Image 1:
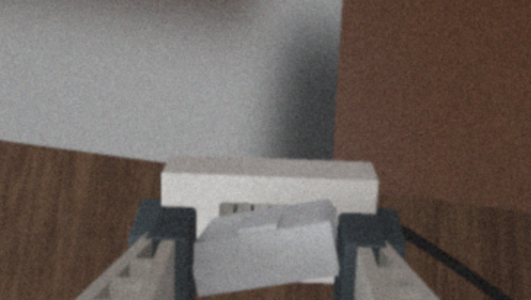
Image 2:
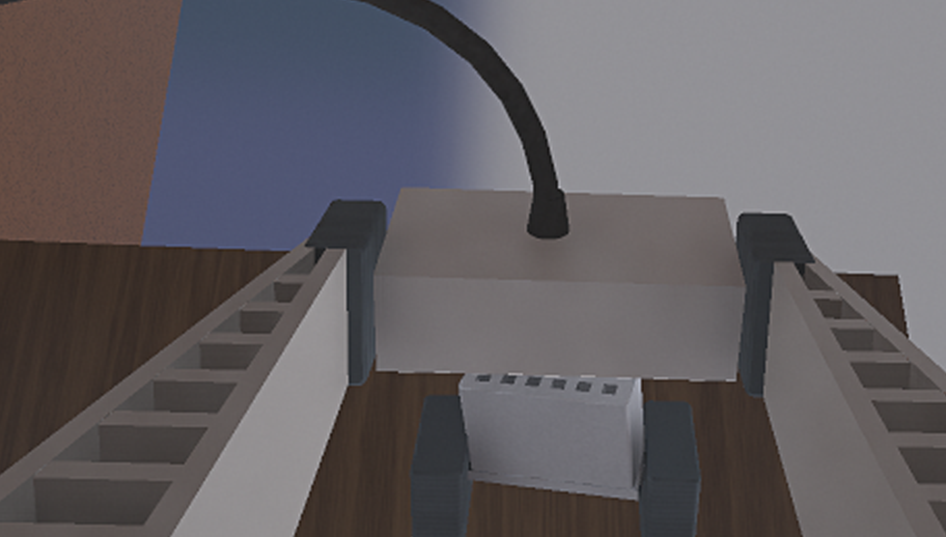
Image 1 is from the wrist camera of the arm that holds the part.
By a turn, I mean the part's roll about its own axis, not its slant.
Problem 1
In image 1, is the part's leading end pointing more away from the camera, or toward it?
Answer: away

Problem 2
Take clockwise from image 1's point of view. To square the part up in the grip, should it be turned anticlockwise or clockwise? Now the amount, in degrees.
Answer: clockwise, 14°

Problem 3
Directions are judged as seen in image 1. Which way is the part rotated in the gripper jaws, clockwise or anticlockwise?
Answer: anticlockwise

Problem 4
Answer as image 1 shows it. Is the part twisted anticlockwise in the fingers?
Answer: yes

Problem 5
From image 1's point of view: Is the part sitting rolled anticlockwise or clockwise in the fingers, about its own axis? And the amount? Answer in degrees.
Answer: anticlockwise, 14°
